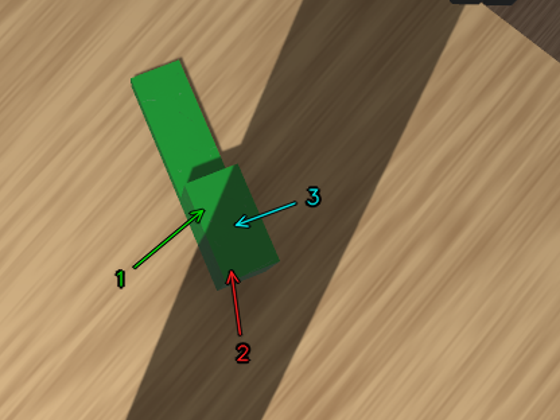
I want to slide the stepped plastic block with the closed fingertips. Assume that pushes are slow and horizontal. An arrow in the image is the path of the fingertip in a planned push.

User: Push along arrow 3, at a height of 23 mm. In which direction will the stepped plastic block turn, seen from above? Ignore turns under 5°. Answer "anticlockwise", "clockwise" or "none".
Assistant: clockwise
